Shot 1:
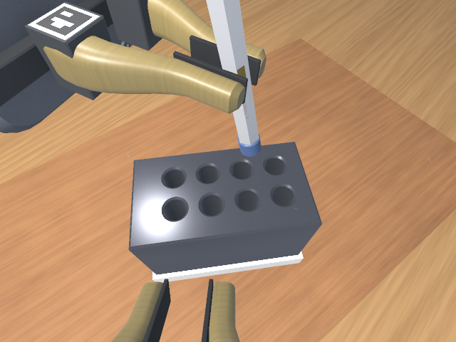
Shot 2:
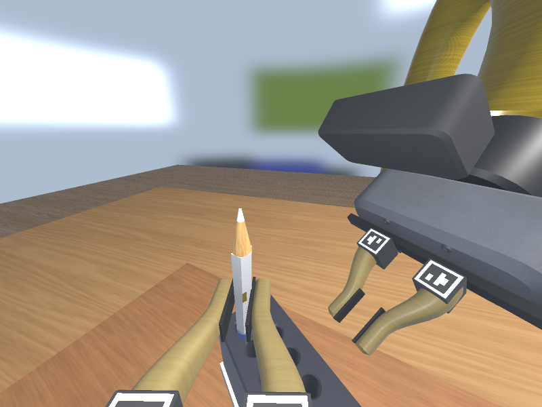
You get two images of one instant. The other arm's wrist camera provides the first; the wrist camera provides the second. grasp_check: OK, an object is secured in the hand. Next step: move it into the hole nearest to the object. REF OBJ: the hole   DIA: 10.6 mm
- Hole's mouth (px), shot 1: x=242, y=169
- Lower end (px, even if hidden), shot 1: x=251, y=149
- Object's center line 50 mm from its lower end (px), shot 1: x=232, y=54
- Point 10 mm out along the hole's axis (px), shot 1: x=242, y=157
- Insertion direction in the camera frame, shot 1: [0.01, 0.53, 0.85]
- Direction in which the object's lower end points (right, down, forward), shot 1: [0.18, 0.54, 0.82]
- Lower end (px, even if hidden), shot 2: x=244, y=332
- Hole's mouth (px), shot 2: x=253, y=347
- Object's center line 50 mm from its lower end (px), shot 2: x=242, y=281
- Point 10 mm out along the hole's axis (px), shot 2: x=252, y=337
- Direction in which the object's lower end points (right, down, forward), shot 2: [-0.05, 0.86, 0.52]
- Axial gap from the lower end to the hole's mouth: 11 mm
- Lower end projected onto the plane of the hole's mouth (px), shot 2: x=245, y=344
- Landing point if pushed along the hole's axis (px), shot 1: x=249, y=162

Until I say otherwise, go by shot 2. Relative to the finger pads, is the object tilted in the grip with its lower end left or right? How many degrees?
Left, 5°

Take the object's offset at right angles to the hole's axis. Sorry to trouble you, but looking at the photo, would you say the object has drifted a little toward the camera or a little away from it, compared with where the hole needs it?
away

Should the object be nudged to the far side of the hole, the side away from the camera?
No

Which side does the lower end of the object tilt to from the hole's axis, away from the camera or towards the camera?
Away

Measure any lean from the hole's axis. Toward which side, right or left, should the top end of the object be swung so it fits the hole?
left

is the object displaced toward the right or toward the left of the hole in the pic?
toward the left

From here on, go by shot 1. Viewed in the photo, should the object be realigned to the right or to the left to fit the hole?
Left

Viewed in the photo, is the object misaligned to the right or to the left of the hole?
Right
